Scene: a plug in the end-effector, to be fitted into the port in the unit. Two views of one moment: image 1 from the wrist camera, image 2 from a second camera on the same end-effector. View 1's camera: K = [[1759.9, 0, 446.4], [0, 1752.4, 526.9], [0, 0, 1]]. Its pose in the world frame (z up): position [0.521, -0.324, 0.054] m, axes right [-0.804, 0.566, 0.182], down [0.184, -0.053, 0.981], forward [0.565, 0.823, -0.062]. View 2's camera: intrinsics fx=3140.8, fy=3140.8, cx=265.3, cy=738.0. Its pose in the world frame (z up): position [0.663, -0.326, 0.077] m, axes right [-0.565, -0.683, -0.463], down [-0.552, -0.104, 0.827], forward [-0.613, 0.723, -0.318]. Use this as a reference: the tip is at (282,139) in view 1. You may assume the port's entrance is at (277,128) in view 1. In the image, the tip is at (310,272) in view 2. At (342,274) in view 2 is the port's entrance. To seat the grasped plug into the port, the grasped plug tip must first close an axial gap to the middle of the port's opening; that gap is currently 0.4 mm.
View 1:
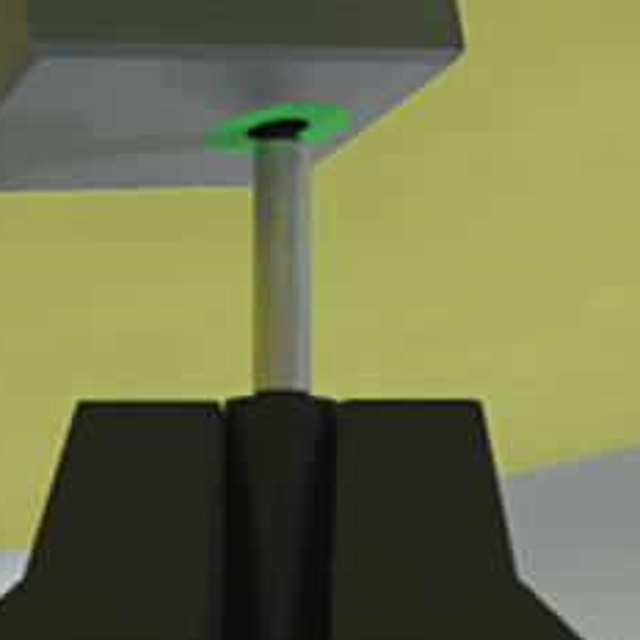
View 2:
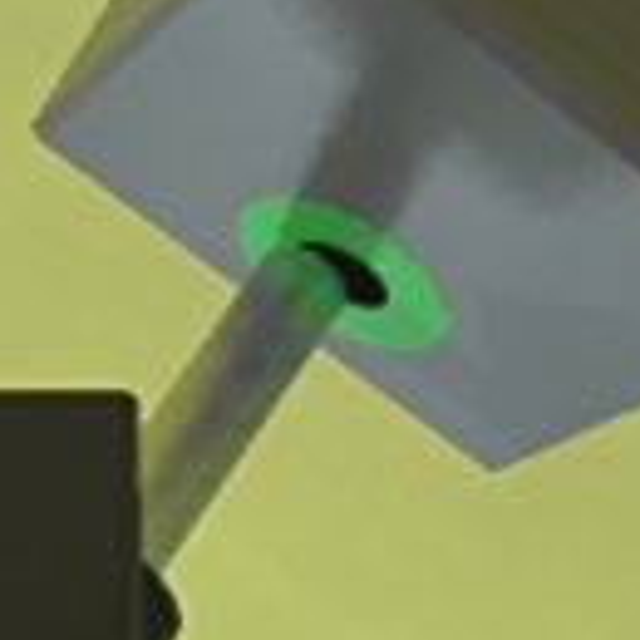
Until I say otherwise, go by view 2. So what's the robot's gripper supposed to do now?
Swing the plug's rear end 3.4° right and 9.7° to the far side, pivoting on its tip. Shift the plug 1.2 mm right and 0.6 mm to the near side. Then slide it straight in.
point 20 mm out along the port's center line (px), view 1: (330,418)
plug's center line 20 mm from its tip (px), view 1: (281,431)
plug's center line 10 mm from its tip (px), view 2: (194,439)
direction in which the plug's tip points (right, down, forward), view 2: [0.47, -0.74, 0.48]
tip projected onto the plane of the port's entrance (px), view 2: (314,264)
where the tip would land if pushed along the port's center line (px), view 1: (281,133)
